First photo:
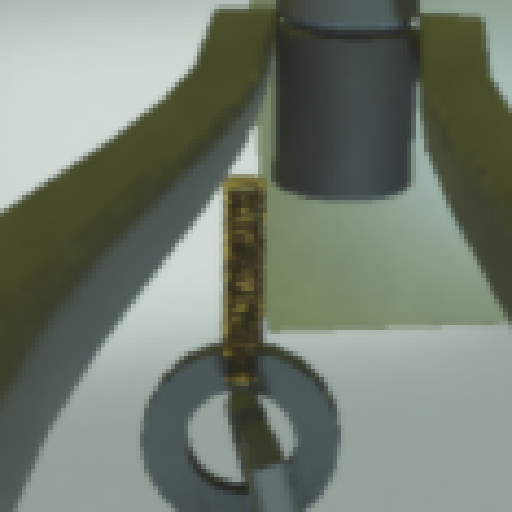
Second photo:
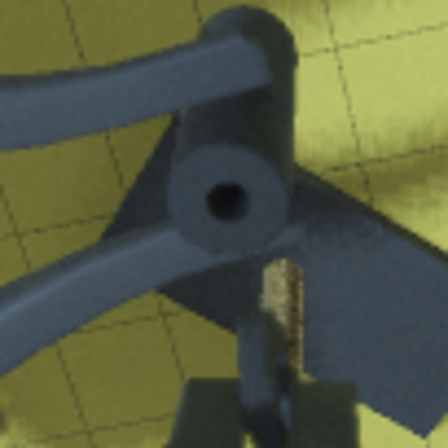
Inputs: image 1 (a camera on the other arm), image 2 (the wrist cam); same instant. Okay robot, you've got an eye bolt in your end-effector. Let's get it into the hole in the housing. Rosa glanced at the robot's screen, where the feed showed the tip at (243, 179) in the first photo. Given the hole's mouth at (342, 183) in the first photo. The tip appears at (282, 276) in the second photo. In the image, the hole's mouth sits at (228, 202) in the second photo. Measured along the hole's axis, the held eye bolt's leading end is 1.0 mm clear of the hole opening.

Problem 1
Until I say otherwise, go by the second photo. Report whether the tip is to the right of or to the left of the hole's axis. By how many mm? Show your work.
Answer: Tip at (282, 276), hole at (228, 202)
Gap along the axis ≈ 1.0 mm
Pushed straight in, it lands at (283, 272)
Its miss has a component of 60.1 px to the right
Scale that way ≈ 8.43 px/mm
Offset = 60.1 / 8.43 = 7.1 mm
Final answer: Right, 7.1 mm
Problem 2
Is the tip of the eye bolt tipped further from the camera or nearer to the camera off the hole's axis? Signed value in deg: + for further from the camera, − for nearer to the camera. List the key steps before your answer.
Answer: If it were straight, the eye bolt would be seen about 30° from end-on
It's seen about 29° from end-on
Its back end leans 30 - 29 = 1° nearer to the camera, so its tip points further from the camera
Final answer: 1
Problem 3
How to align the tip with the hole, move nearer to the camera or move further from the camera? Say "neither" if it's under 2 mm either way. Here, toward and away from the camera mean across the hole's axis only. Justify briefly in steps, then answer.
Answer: The second photo: tip at (282, 276), hole at (228, 202)
The first photo: tip at (243, 179), hole at (342, 183)
Let g be the gap along the axis, d the offset away from the second photo's camera, and s the offset to the right in the second photo
s ≈ 7.1 mm
In the second photo it looks 8.0 mm out along the axis: 0.46 g + 0.89 d - 0.04 s = 8.0
In the first photo it looks -0.2 mm out along the axis: 0.96 g + 0.08 d - 0.25 s = -0.2
Solving: g = 0.9 mm, d = 8.8 mm
Final answer: Nearer
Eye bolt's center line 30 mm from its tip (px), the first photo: (241, 441)
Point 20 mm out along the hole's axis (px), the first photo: (336, 364)
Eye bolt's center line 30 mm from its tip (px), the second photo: (277, 416)
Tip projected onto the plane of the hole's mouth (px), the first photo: (244, 170)
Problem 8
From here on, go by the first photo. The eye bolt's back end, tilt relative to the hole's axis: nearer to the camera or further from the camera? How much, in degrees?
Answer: Further, 1 degree
